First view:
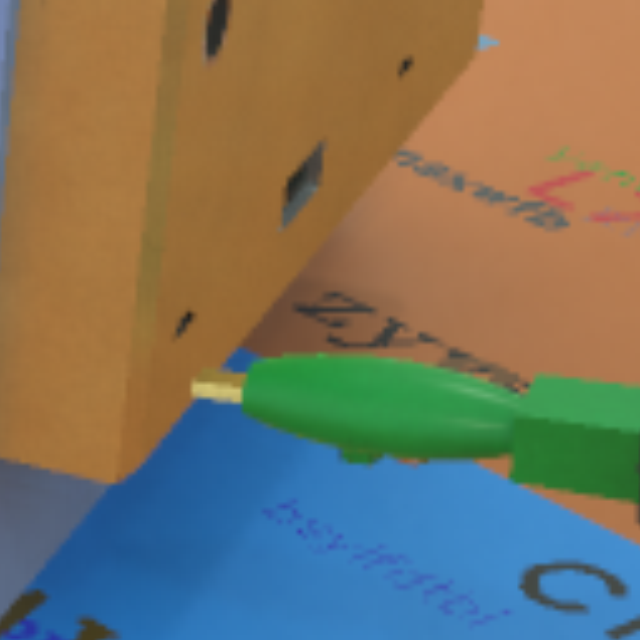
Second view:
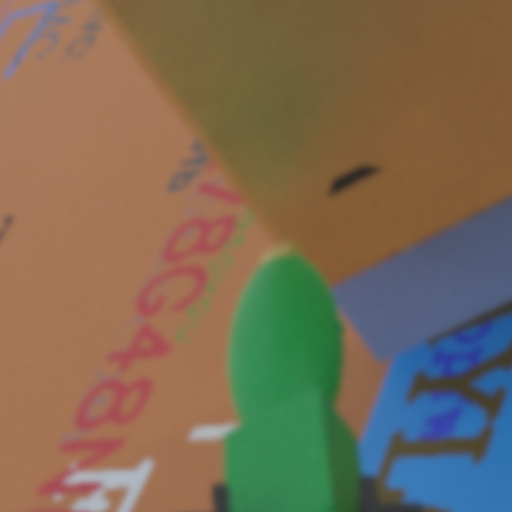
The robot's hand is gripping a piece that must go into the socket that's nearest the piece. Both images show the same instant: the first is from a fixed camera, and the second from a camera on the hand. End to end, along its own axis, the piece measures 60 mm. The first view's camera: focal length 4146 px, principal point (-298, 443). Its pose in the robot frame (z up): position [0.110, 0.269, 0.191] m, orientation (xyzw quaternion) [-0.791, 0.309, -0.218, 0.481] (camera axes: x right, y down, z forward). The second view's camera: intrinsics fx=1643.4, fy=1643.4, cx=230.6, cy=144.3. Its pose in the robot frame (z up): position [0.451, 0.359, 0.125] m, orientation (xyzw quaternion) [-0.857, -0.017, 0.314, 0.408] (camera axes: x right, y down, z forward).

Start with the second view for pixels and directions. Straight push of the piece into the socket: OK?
No. Swing the piece's tail end 4 degrees farther from the camera, pivoting on its tip. Move the piece 7.7 mm right and 4.3 mm closer to the camera. Then slide it straight in.
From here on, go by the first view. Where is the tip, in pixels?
(198, 379)
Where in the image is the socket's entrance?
(184, 323)
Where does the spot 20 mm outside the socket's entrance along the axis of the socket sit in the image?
(408, 372)
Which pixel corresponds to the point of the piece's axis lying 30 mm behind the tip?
(551, 431)
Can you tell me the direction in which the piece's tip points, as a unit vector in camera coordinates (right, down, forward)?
[-0.92, -0.15, 0.36]
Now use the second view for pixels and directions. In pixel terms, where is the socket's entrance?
(351, 178)
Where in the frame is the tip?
(278, 250)
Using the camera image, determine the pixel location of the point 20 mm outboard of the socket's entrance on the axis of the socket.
(373, 308)
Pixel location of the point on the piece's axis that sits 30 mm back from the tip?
(292, 453)
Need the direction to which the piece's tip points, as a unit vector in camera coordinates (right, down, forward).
[-0.01, -0.48, 0.88]
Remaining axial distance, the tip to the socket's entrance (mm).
4.2 mm
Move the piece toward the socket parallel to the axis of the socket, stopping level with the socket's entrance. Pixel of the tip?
(276, 224)
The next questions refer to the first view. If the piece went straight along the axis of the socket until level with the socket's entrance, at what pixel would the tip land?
(150, 368)
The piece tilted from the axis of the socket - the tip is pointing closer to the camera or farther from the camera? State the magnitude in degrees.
farther, 1 degree
